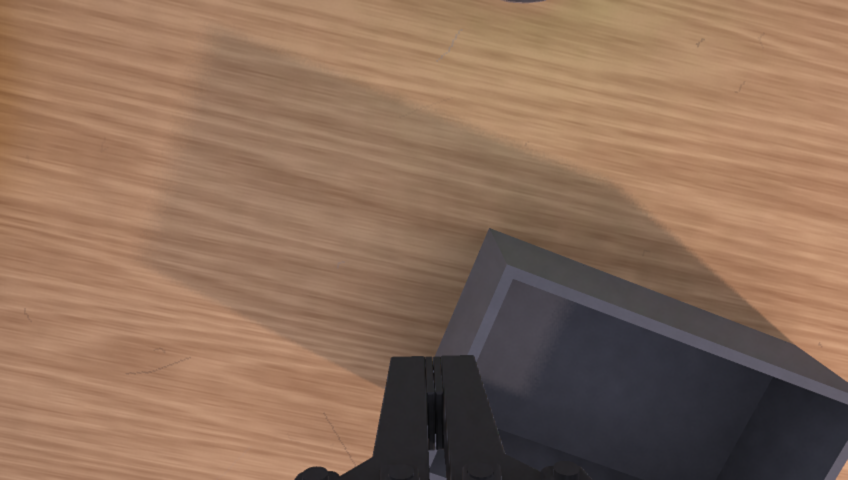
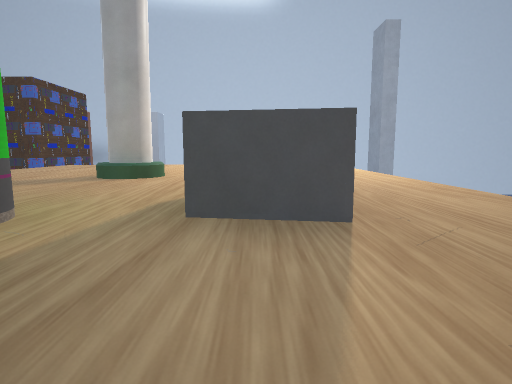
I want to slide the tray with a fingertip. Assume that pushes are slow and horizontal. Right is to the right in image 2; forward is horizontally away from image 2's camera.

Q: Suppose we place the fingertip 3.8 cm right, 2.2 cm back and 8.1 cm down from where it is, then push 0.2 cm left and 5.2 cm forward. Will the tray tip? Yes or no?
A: No
